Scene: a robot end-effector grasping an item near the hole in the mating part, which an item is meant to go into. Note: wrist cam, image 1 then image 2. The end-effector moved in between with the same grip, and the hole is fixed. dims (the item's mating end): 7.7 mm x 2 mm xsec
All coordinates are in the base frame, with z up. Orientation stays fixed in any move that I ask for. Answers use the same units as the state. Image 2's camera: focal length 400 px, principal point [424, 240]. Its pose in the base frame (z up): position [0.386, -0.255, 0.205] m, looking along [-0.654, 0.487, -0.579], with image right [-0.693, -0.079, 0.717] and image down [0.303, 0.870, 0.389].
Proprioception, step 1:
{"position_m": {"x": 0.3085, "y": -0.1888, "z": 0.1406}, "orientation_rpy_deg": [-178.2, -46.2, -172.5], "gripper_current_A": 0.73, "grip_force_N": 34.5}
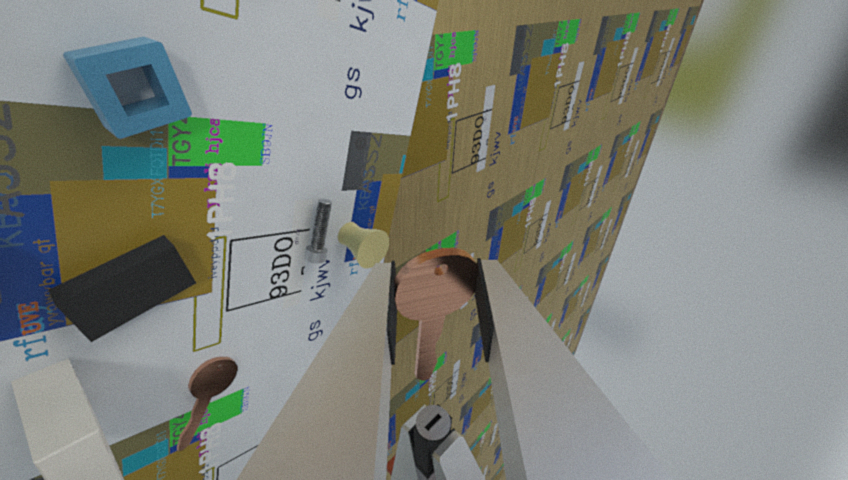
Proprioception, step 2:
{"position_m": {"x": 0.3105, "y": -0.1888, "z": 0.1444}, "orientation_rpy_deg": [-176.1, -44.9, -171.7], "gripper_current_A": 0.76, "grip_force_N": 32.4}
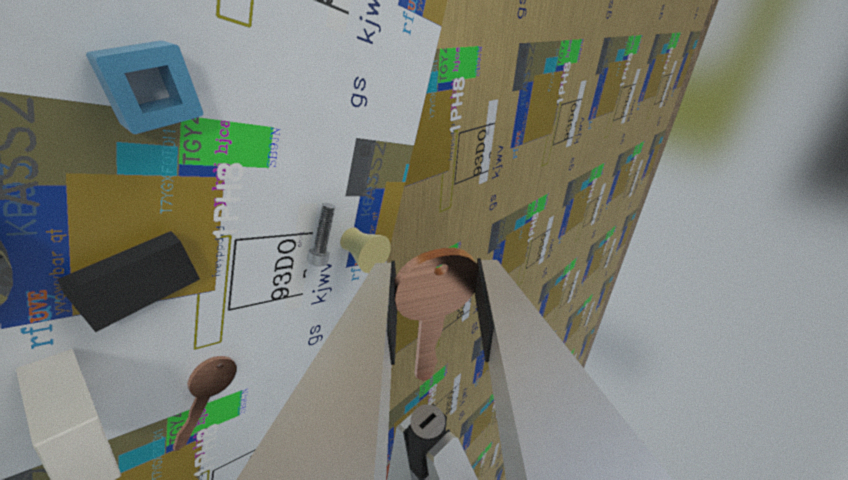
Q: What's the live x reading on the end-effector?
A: 0.3105 m

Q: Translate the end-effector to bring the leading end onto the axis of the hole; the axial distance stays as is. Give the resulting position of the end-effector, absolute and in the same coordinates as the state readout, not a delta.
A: {"x": 0.3105, "y": -0.1887, "z": 0.1461}

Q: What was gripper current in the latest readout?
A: 0.76 A

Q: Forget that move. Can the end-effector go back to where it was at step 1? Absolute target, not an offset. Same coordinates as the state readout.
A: {"x": 0.3085, "y": -0.1888, "z": 0.1406}
